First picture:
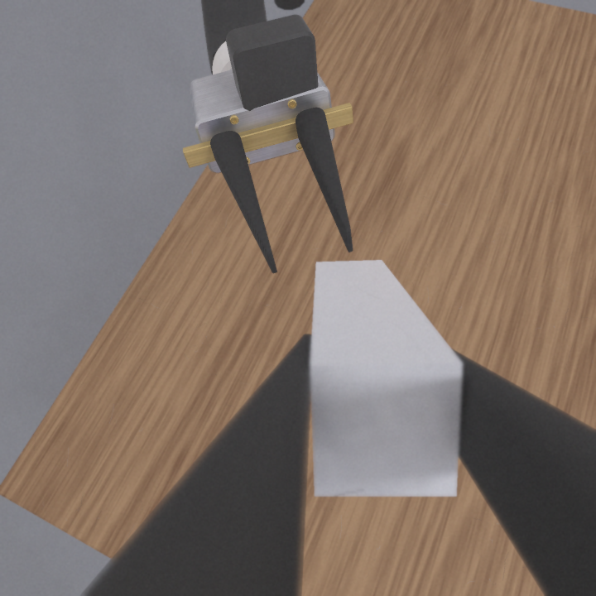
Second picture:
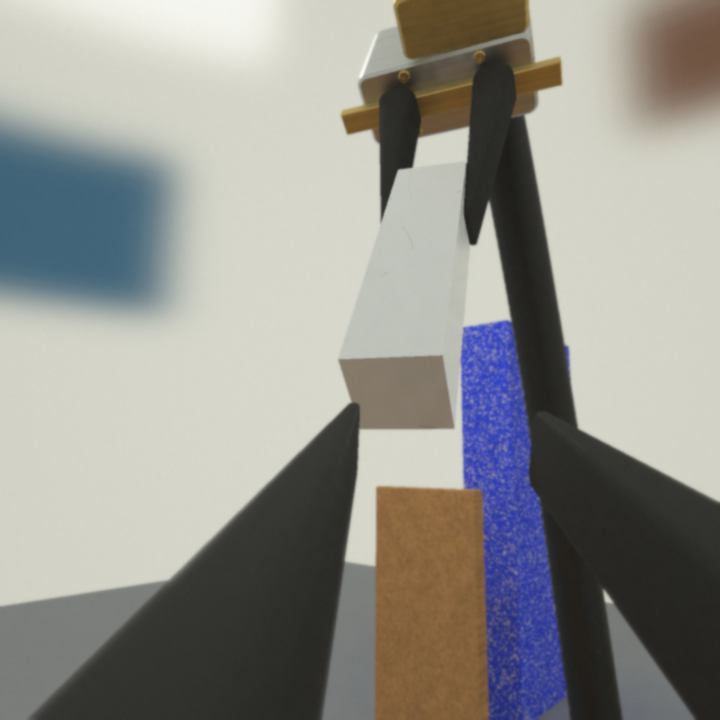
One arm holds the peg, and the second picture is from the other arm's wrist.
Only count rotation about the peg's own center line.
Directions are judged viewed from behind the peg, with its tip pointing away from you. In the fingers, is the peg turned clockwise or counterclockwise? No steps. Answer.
counterclockwise
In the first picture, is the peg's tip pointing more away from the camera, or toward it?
away
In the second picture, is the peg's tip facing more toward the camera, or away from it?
toward
